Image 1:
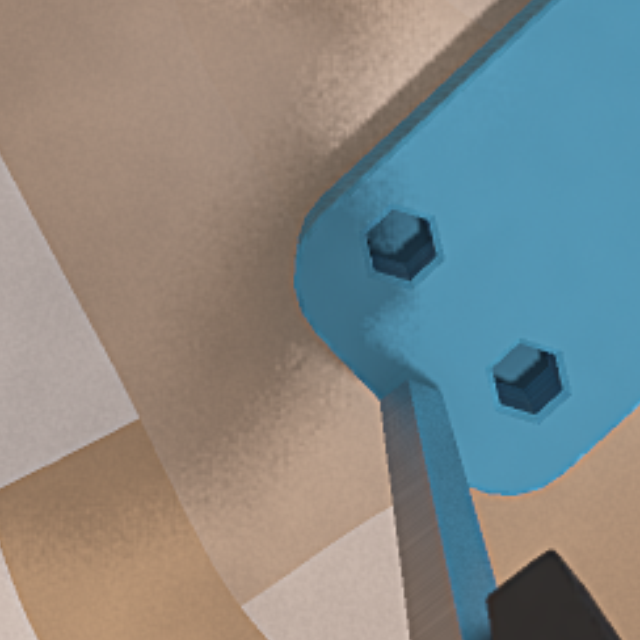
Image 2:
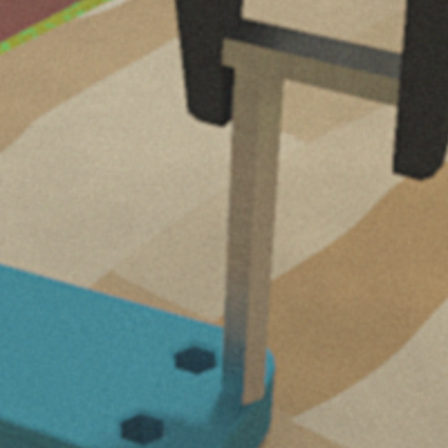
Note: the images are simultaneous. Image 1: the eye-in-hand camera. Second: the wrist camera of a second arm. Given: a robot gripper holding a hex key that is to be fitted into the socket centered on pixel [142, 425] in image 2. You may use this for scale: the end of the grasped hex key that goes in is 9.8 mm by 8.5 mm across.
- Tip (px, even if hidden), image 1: (413, 412)
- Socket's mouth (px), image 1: (401, 246)
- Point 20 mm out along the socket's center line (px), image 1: (411, 280)
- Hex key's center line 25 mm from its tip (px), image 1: (427, 486)
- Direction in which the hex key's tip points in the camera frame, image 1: [0.02, -0.04, 1.00]
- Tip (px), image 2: (242, 392)
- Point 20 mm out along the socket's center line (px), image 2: (142, 349)
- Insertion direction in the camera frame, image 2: [0.07, 0.78, 0.63]
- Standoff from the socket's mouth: 1.4 mm
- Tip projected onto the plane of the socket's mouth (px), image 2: (241, 397)
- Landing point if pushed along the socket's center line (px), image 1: (412, 409)
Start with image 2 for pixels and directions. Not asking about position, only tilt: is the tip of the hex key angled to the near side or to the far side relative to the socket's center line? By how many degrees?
0°
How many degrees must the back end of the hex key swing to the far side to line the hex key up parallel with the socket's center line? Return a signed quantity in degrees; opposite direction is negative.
0
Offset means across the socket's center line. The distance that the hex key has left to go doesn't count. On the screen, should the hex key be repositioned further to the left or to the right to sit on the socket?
It should be repositioned further to the left.
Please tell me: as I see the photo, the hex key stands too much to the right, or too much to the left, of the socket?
Too much to the right
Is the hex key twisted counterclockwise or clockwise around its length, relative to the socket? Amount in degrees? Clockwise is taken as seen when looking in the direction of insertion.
4° clockwise
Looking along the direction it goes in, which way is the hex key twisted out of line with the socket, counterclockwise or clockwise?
It's twisted 4° clockwise out of line.
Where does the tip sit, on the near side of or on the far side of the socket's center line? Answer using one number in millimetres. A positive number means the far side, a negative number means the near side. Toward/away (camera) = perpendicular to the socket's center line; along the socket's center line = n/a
10.1
